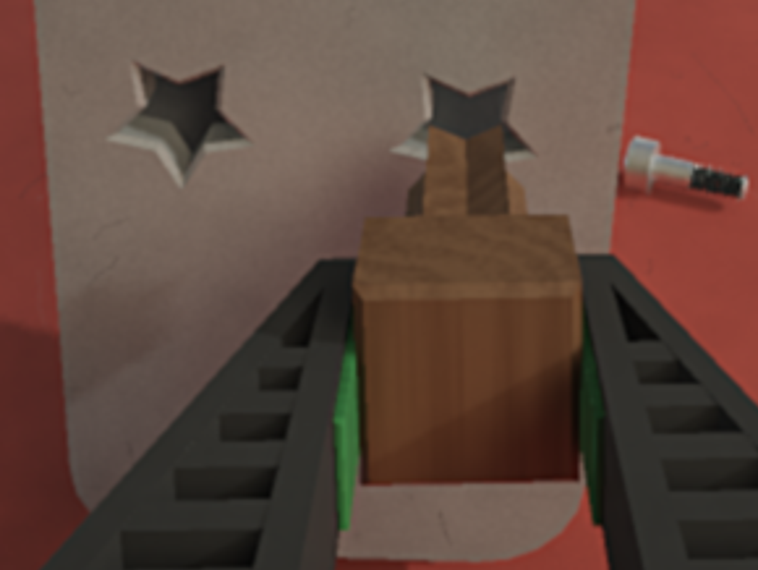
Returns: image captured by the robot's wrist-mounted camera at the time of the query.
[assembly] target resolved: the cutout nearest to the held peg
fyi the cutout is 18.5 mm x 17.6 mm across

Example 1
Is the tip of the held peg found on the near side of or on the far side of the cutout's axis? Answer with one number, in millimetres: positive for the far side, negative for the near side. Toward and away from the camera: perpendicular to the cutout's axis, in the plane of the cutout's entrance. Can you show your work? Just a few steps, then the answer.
Leading end at [466, 169], cutout at [465, 132]
Gap along the axis ≈ 11.0 mm
Pushed straight in, it lands at [465, 130]
Its miss has a component of 1.8 px to the near side
Scale that way ≈ 6.12 px/mm
Offset = 1.8 / 6.12 = 0.3 mm
Answer: -0.3
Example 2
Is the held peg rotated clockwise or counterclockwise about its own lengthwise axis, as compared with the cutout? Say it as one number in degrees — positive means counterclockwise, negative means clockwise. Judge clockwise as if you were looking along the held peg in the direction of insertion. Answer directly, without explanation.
4
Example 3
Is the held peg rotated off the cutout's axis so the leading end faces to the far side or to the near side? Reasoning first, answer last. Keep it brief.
Leading end at [466, 169]
50 mm back along its center line: [468, 379]
If it were straight, that would be at [466, 431]
The difference has a component of 49.7 px to the near side
At about 8.43 px/mm, that's 49.7 / 8.43 = 5.9 mm
Its rear end leans asin(5.9 / 50) = 7° that way, so its leading end points to the far side
Answer: Far side
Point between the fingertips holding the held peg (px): [467, 301]
